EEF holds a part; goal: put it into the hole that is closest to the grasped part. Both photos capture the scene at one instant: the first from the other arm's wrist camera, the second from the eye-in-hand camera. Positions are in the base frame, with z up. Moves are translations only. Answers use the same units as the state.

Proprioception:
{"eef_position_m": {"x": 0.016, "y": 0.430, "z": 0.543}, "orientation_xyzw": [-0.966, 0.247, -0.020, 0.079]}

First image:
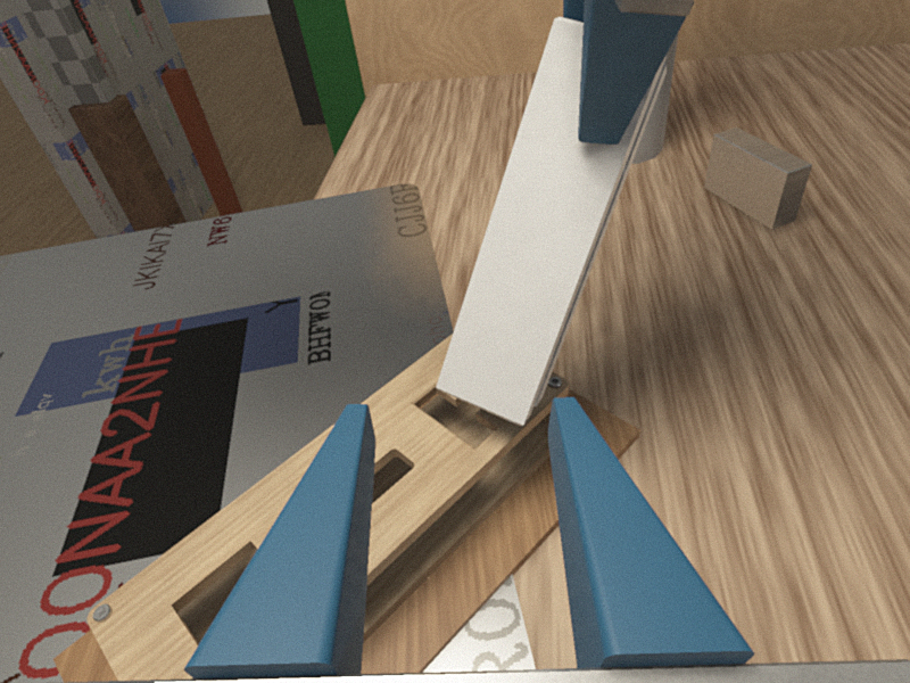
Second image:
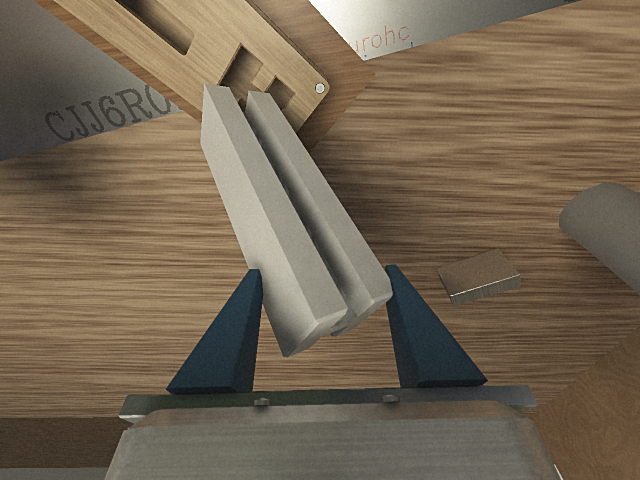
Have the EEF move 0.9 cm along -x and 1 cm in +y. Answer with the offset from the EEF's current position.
{"x": -0.009, "y": 0.010, "z": 0.000}
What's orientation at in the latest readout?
[-0.966, 0.247, -0.020, 0.079]
